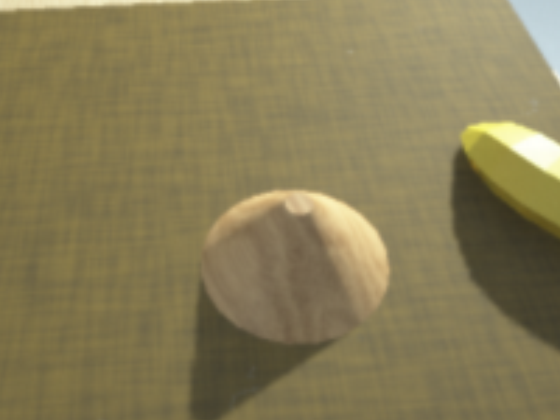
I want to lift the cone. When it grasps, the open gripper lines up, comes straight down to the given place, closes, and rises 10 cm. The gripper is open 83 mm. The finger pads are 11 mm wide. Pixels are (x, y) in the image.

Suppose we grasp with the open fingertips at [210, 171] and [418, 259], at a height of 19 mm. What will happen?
It slips out of the fingers as they lift.
